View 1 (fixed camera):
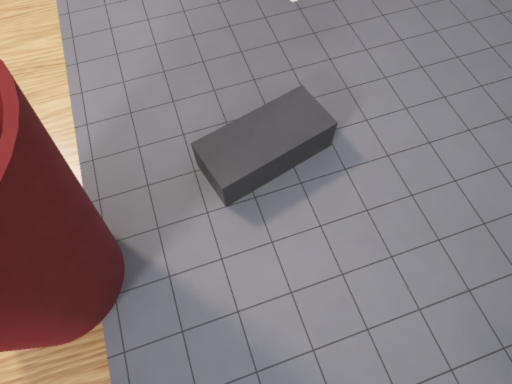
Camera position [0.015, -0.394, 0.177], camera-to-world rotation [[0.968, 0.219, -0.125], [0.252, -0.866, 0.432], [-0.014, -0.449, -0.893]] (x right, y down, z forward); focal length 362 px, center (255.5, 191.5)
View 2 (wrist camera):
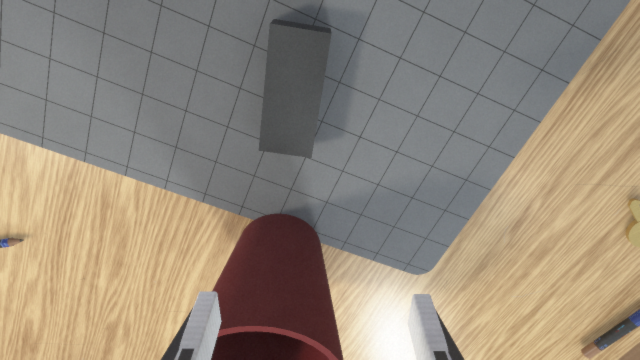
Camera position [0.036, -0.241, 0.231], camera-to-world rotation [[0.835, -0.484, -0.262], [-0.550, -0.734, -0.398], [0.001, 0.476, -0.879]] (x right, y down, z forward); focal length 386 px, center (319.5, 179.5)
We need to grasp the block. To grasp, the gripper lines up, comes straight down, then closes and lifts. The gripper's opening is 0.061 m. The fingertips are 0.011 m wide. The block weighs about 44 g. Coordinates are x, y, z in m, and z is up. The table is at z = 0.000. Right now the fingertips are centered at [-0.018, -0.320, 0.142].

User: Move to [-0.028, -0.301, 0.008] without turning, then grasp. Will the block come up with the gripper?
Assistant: Yes

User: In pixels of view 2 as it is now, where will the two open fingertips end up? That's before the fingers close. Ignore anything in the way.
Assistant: [236, 128] and [336, 129]
